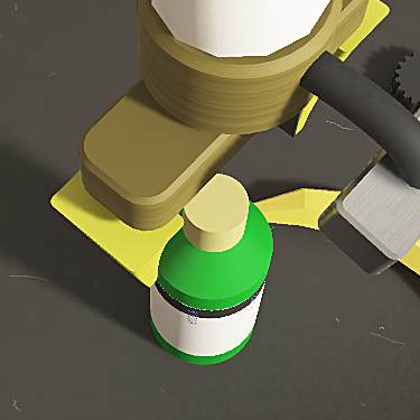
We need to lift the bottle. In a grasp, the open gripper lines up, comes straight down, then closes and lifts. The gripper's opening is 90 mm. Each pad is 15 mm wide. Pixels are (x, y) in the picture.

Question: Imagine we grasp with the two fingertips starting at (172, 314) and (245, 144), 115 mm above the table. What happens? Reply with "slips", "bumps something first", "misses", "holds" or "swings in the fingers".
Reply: holds
